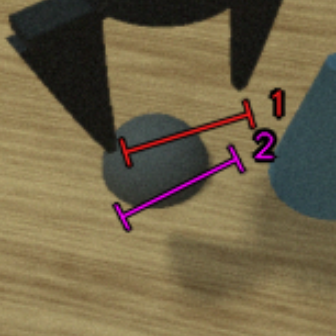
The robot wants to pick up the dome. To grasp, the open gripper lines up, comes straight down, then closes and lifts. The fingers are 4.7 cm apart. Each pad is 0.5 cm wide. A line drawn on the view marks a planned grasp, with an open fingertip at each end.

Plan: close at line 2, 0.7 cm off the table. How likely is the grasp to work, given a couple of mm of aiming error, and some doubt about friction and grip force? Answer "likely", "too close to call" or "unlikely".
unlikely
